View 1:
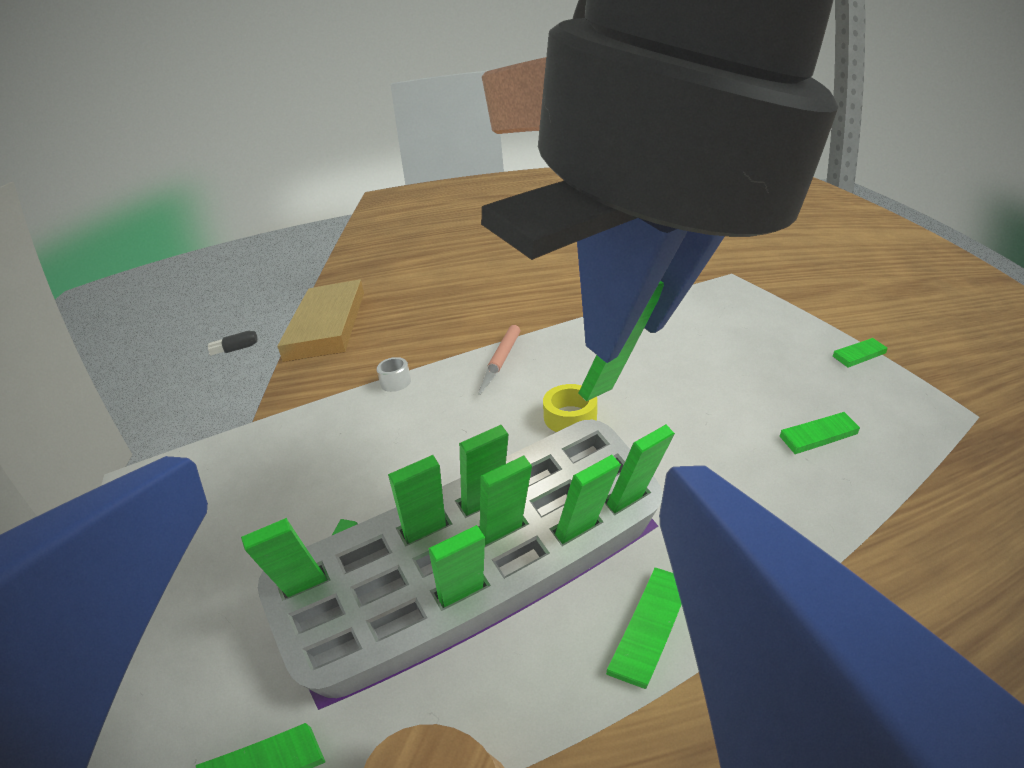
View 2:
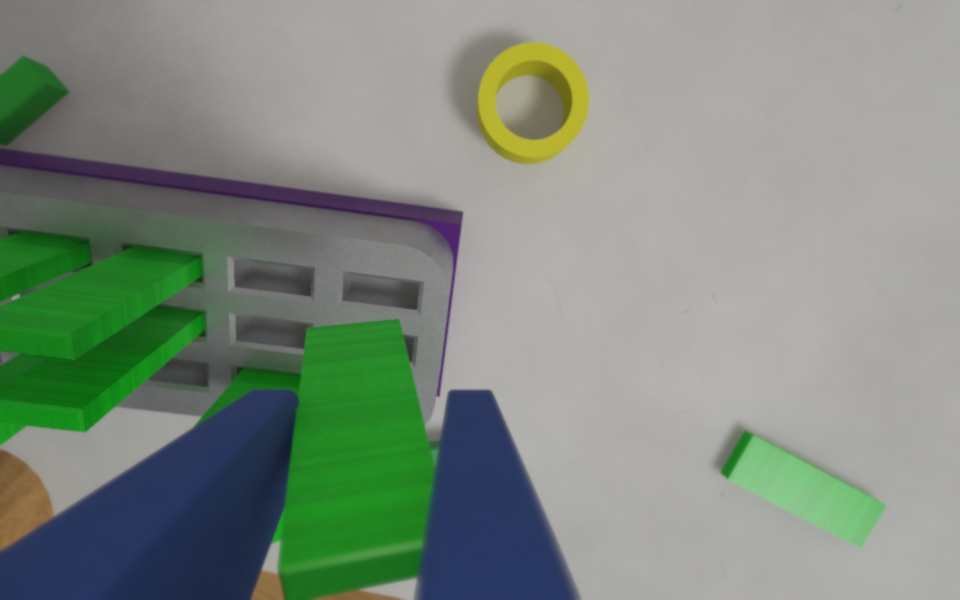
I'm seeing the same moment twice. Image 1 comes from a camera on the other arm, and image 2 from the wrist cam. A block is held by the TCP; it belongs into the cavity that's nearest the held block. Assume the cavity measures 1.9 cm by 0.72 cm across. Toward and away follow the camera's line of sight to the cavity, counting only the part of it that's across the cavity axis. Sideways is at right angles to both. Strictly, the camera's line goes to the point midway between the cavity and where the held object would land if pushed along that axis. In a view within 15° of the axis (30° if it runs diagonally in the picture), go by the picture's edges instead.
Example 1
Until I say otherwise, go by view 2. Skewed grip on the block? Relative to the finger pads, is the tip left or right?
Left
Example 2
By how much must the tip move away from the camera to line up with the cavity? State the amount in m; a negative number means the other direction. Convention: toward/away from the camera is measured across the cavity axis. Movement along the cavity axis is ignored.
+0.004
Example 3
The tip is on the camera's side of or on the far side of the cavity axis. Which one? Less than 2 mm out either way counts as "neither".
Camera's side
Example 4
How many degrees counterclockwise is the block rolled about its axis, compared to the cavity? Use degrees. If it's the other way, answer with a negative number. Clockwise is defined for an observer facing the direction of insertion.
+8
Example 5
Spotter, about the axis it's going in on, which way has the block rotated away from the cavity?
Counterclockwise
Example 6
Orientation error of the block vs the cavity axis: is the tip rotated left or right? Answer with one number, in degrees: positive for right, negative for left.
-13
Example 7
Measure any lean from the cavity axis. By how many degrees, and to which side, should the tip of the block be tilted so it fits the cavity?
13° to the right
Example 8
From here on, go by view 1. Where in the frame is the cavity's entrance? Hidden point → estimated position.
(586, 446)
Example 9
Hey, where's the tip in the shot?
(595, 392)
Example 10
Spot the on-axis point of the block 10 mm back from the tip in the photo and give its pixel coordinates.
(604, 373)
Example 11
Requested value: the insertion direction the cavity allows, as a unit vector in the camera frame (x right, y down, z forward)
[-0.06, 0.67, 0.74]
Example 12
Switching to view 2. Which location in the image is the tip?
(355, 334)
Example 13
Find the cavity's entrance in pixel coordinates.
(379, 293)
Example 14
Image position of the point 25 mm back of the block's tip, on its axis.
(359, 409)
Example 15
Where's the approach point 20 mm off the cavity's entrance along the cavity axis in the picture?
(363, 326)
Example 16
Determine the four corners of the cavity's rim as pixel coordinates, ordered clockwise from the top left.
(342, 275), (419, 285), (416, 311), (341, 302)
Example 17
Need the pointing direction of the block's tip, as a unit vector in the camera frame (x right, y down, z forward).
[-0.23, -0.39, 0.89]
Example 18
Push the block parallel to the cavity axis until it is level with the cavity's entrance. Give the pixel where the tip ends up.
(384, 278)
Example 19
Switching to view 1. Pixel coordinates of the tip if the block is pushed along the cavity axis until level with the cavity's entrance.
(581, 439)
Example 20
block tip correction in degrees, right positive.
9
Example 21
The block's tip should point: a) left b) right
b
